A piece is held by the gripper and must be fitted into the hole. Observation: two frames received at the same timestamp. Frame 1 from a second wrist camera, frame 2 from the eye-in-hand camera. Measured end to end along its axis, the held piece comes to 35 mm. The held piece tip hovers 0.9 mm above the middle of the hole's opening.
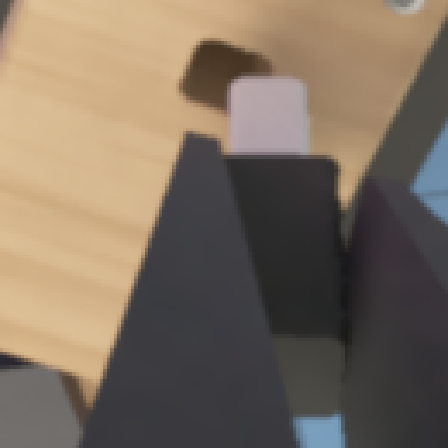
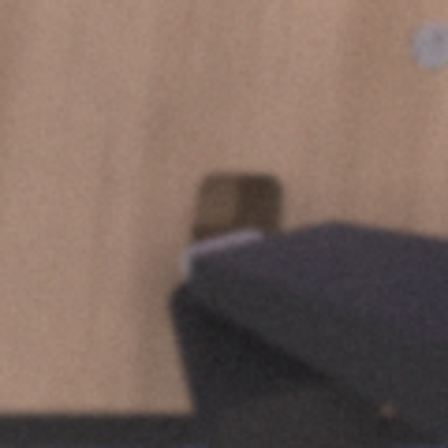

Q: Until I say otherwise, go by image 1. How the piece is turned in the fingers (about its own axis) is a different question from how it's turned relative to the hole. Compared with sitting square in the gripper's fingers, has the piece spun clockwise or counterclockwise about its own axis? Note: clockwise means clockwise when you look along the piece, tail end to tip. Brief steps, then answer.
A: Across its tip, its midline runs from [231, 103] to [303, 103]
Square in the fingers, that would run from [232, 97] to [302, 109]
So it's rolled about 13° counterclockwise
=> Counterclockwise
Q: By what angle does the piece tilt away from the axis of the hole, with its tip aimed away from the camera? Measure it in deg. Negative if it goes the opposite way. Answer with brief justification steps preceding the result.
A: If it were straight, the piece would be seen about 37° from end-on
It's seen about 45° from end-on
Its tail end leans 45 - 37 = 8° farther from the camera, so its tip points closer to the camera
=> -8
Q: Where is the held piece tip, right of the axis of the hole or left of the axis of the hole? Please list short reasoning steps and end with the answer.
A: Tip at [267, 103], hole at [225, 79]
Gap along the axis ≈ 0.9 mm
Pushed straight in, it lands at [268, 98]
Its miss has a component of 44.0 px right
Scale that way ≈ 9.35 px/mm
Offset = 44.0 / 9.35 = 4.7 mm
=> Right
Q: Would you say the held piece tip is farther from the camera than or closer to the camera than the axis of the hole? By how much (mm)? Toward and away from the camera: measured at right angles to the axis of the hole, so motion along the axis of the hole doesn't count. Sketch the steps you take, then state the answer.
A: Image 1: tip at [267, 103], hole at [225, 79]
Image 2: tip at [229, 276], hole at [238, 220]
Let g be the gap along the axis, d the offset away from image 1's camera, and s the offset to the right in image 1
s ≈ 4.7 mm
In image 1 it looks 2.0 mm out along the axis: 0.59 g + 0.8 d - 0.02 s = 2.0
In image 2 it looks 2.8 mm out along the axis: 0.4 g - 0.54 d + 0.75 s = 2.8
Solving: g = 0.9 mm, d = 2.0 mm
=> Farther, 2.0 mm
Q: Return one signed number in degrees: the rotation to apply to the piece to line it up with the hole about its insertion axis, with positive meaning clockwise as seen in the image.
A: 20
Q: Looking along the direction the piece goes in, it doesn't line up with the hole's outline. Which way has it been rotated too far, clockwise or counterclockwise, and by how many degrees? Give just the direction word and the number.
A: counterclockwise 20
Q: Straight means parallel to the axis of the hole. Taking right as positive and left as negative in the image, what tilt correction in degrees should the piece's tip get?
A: 4°
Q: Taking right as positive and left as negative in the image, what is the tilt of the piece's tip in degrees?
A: -4°
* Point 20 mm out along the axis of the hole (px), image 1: [212, 201]
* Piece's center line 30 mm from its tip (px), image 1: [271, 334]
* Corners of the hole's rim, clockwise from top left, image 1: [201, 35], [277, 61], [249, 121], [174, 96]
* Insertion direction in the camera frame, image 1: [0.10, -0.50, 0.86]
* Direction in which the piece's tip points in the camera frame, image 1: [0.03, -0.62, 0.79]
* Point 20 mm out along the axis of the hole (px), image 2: [309, 287]
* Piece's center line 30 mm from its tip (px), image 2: [294, 438]
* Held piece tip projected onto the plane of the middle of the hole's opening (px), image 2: [226, 273]
